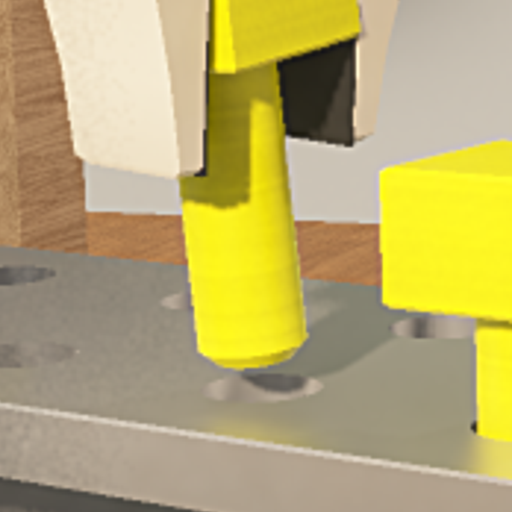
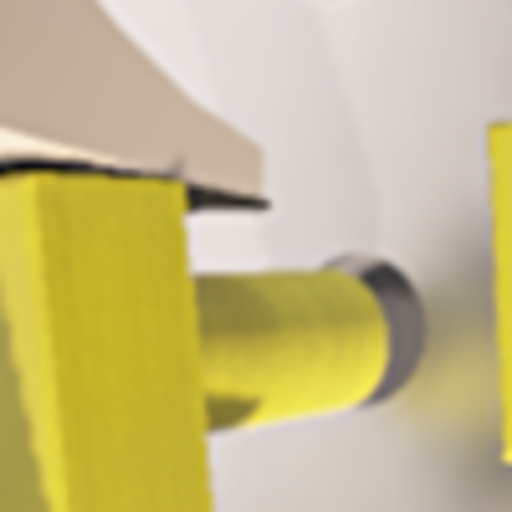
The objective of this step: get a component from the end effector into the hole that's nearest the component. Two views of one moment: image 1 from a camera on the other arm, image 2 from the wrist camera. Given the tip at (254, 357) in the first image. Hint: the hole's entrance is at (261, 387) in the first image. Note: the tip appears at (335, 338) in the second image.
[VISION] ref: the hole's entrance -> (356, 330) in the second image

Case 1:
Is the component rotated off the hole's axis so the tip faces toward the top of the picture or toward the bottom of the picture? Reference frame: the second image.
Up
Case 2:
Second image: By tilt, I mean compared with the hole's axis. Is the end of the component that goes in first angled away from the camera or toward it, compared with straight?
toward
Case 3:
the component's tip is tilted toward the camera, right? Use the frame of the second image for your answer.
yes
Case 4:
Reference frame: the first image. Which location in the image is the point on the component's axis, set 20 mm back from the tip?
(232, 164)
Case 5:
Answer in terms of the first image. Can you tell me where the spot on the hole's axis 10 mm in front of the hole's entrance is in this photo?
(257, 290)
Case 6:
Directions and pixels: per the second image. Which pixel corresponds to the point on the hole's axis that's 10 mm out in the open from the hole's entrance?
(291, 326)
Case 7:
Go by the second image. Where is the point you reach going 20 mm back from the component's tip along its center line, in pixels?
(179, 356)
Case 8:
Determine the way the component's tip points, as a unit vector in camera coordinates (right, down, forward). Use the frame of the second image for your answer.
[0.41, -0.08, 0.91]
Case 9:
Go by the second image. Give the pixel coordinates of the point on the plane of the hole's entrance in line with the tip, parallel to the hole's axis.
(355, 339)
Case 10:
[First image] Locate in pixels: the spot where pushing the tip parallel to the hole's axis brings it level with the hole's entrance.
(255, 389)
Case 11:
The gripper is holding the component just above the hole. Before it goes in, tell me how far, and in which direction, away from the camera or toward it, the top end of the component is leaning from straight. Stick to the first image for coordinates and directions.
2 degrees, toward the camera
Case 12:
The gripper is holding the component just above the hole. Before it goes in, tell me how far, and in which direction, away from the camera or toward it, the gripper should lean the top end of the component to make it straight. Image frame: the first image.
2 degrees, away from the camera
